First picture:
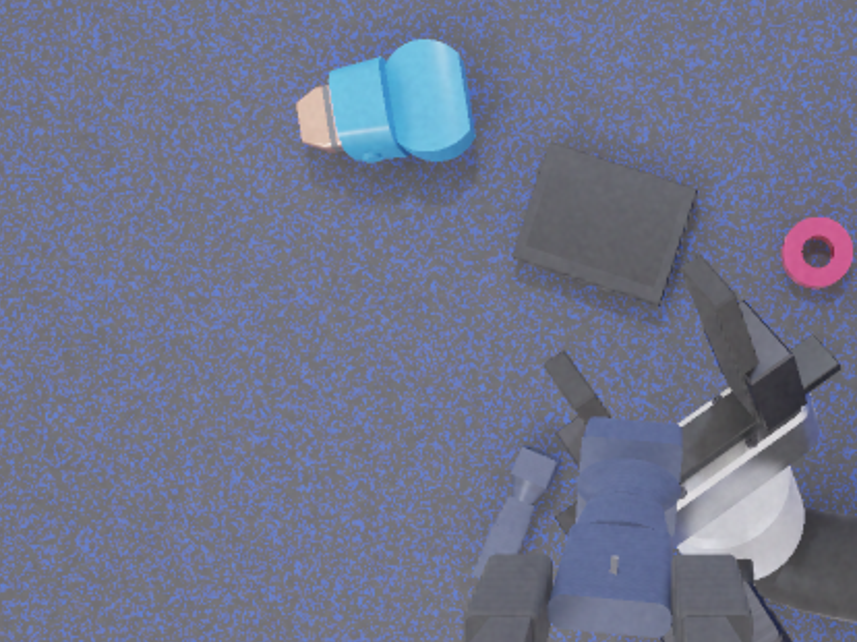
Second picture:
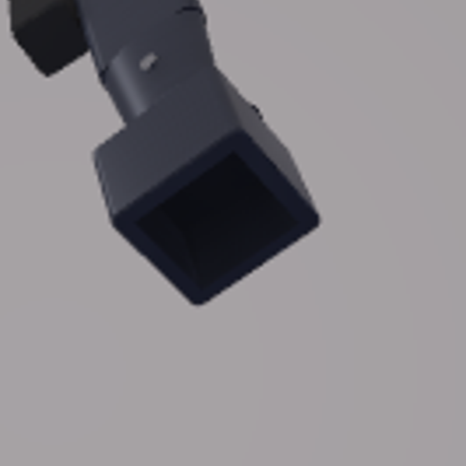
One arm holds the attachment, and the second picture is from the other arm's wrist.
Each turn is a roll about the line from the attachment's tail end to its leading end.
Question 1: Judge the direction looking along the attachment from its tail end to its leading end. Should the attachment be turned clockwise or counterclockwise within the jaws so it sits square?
Counterclockwise
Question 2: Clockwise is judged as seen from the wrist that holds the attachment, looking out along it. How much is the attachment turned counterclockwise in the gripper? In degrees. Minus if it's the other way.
-5
